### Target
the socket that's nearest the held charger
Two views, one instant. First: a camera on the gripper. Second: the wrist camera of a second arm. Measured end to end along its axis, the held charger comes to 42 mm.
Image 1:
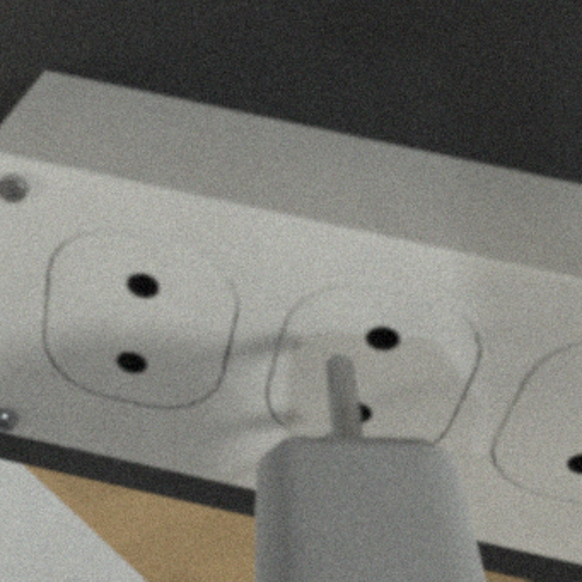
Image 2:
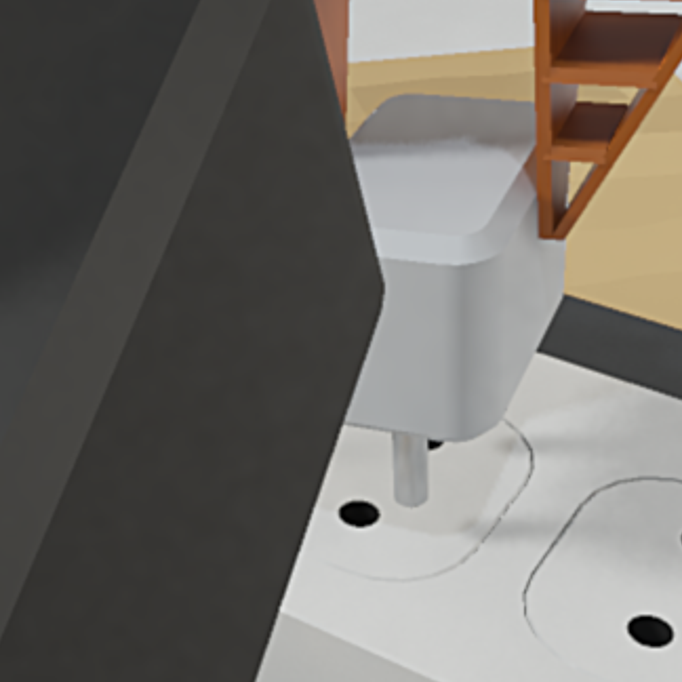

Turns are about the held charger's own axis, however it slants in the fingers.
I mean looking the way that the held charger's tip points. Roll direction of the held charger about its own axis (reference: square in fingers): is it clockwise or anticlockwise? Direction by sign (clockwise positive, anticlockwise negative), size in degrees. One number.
1
